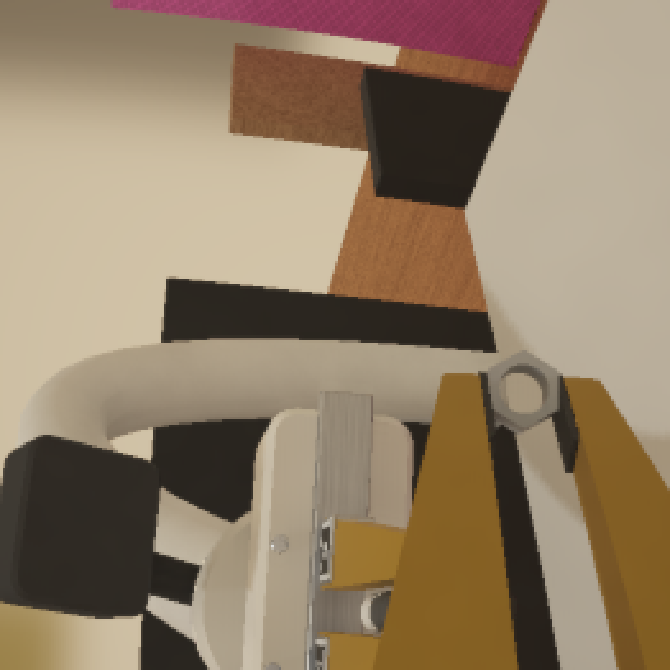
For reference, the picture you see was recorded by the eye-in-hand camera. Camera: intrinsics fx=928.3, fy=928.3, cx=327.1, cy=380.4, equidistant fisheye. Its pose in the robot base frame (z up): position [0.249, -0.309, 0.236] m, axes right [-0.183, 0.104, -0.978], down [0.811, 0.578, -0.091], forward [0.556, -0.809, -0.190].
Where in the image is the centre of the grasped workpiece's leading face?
[518, 396]
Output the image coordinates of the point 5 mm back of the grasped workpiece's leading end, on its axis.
[524, 388]
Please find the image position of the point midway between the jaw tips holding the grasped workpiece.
[518, 389]
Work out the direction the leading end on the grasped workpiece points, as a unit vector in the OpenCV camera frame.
[0.05, 0.23, 0.97]
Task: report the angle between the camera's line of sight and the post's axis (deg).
20°
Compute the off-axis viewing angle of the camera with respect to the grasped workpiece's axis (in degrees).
15°
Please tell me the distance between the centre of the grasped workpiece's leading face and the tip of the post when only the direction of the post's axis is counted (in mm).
2.8 mm
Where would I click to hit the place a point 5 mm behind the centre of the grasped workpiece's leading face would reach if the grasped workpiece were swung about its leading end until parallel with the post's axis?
[531, 388]
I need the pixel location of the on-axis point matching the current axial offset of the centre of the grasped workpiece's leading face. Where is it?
[505, 606]
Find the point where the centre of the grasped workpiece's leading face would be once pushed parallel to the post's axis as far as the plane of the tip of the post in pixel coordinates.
[512, 401]
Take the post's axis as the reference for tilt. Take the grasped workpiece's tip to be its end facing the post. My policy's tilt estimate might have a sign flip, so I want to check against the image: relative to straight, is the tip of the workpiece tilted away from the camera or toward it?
The tip is tilted away from the camera.
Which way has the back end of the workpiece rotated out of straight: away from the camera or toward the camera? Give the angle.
Toward the camera, 12°
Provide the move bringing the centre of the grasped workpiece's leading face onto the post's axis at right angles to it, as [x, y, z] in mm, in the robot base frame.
[19.2, 22.6, 1.8]
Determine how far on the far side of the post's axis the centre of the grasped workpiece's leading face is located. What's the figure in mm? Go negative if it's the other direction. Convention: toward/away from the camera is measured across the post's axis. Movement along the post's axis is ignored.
12.6
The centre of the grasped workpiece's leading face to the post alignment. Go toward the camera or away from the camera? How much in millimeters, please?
Toward, 12.6 mm
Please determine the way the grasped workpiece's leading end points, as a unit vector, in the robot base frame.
[0.72, -0.65, -0.26]
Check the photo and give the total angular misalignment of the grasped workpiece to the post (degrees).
12°
